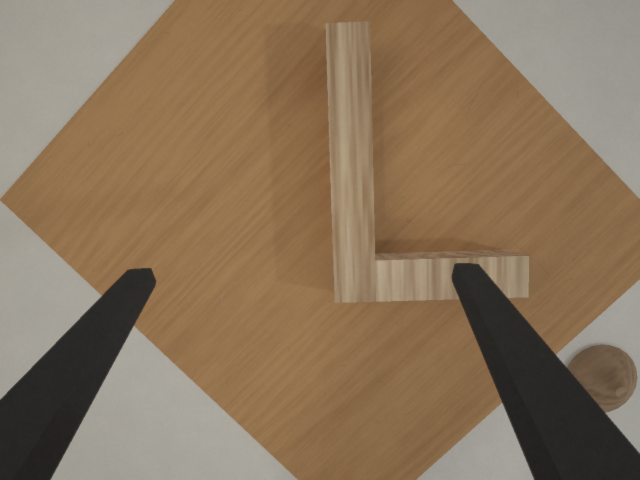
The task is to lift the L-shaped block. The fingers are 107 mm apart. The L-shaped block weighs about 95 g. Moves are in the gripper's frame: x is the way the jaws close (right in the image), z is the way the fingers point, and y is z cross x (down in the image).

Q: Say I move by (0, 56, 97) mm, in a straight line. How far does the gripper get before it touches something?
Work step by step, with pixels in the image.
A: Path of the gripper's tip: (301, 272) to (314, 241)
Height above the table: 102 mm to -10 mm
After 79 mm, a finger hits the L-shaped block at (422, 259).
Answer: About 79 mm

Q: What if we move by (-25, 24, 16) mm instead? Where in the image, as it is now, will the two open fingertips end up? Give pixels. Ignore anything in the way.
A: (128, 293) and (373, 290)

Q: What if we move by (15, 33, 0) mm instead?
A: (214, 335) and (476, 332)

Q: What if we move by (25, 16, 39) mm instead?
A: (247, 245) and (475, 241)

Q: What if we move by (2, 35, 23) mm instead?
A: (199, 298) and (429, 295)

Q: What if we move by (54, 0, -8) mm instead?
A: (301, 286) and (622, 282)

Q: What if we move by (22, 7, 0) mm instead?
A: (218, 289) and (510, 284)
